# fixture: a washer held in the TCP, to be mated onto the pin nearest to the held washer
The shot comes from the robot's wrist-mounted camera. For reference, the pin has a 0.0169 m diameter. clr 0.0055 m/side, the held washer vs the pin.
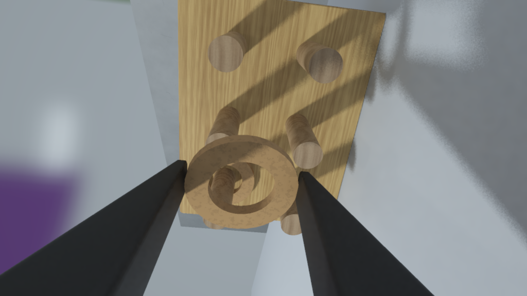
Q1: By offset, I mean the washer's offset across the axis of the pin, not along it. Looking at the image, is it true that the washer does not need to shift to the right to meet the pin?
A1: Yes
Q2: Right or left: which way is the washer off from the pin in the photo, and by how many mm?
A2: Right, 13.6 mm
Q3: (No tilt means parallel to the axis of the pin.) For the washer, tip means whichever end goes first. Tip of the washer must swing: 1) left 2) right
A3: 2
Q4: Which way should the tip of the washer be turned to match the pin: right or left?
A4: Right
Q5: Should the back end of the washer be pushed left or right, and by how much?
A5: Left, 4°
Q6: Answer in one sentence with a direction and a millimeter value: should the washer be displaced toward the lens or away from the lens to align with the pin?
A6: It should be displaced 4.4 mm away from the lens.
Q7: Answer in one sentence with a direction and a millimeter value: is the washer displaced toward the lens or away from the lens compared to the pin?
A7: It is displaced 4.4 mm toward the lens.
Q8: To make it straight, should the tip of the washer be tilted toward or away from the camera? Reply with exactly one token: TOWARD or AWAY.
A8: AWAY
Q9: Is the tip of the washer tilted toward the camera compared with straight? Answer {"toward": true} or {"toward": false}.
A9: {"toward": true}
